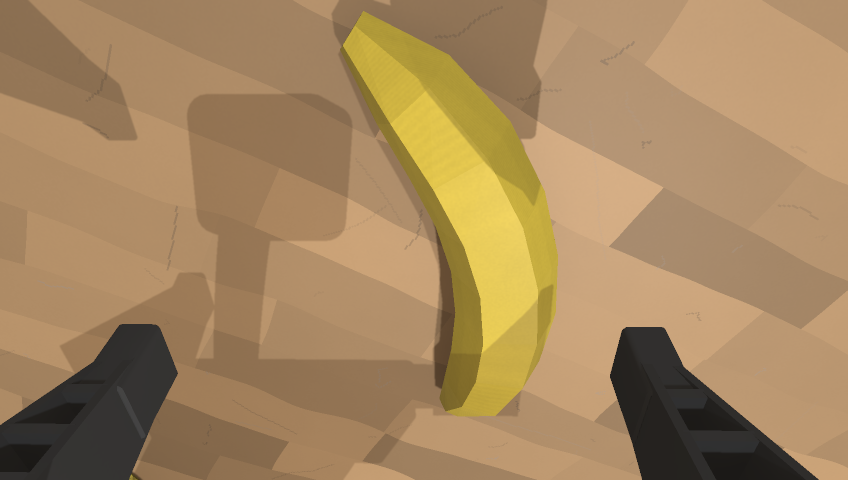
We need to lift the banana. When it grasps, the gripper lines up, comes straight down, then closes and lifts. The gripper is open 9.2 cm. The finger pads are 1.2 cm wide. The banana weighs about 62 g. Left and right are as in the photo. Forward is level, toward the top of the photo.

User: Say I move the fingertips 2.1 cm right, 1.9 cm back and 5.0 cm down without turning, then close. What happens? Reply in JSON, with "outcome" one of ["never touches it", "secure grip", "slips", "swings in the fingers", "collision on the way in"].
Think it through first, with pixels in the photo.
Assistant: Open fingertips: [322, 274] and [628, 275]
Their height above the table: 0.8 cm
Way in: clear.
The fingers overlap it by 1.8 cm from their tips.
Width at the pads: 3.0 cm
Once gripped, the pads press on it head-on.
Weight: about 62 g
Center of mass: [481, 264], 0.9 cm horizontally from the middle of where it's gripped
The pads can hold that.
Answer: {"outcome": "secure grip"}

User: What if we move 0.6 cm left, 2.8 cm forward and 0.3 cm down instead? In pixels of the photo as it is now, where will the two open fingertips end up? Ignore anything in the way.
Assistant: [101, 229] and [607, 229]
